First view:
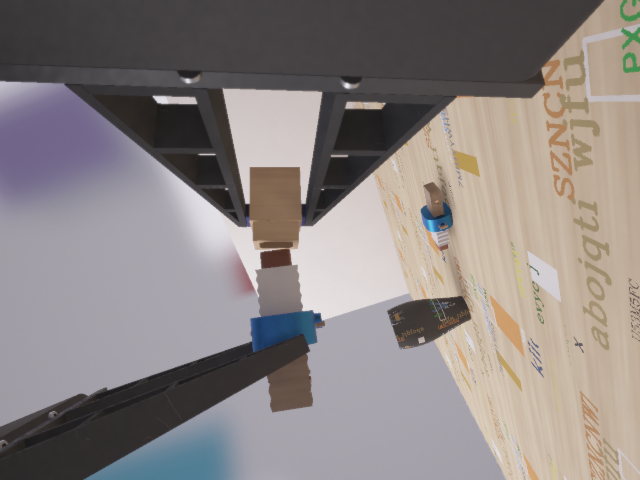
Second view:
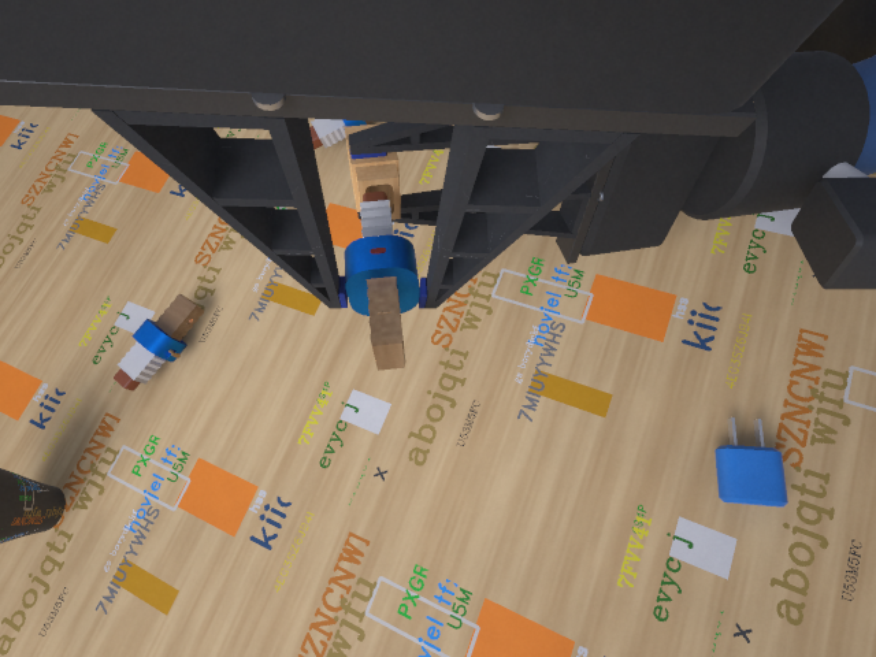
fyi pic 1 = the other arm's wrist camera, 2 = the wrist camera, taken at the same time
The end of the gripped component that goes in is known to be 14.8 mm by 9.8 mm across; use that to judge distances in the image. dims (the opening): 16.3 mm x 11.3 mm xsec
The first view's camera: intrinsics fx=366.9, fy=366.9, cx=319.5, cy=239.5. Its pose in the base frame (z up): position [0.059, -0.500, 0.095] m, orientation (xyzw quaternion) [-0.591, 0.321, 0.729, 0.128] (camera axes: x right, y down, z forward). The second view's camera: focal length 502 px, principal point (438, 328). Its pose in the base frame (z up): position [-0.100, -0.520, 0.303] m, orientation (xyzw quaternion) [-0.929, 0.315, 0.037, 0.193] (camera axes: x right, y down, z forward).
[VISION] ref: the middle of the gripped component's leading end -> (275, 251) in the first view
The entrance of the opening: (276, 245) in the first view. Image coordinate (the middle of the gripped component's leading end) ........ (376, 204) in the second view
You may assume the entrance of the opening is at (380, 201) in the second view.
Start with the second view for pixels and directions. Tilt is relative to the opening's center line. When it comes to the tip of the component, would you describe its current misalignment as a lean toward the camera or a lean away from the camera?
Toward
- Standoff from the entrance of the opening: 2.7 mm
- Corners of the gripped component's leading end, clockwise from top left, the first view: (259, 251), (289, 248), (289, 251), (261, 254)
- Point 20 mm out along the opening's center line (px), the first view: (276, 286)
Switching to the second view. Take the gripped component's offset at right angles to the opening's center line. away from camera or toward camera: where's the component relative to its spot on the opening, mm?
toward camera, 0.8 mm
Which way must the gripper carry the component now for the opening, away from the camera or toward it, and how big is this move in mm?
Away from the camera, 0.8 mm.
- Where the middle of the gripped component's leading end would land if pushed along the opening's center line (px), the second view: (375, 200)
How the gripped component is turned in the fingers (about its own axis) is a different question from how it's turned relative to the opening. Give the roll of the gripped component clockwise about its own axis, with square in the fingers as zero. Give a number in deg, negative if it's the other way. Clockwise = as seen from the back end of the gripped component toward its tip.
-5.3
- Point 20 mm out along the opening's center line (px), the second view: (387, 233)
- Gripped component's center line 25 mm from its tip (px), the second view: (380, 251)
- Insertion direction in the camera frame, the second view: [-0.21, -0.79, 0.58]
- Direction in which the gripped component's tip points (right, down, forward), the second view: [-0.13, -0.85, 0.51]
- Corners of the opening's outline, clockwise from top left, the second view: (364, 186), (392, 183), (394, 214), (368, 217)
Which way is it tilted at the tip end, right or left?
right
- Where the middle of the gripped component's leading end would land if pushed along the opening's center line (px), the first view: (275, 246)
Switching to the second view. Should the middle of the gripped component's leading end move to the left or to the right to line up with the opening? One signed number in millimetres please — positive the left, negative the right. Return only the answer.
-2.0
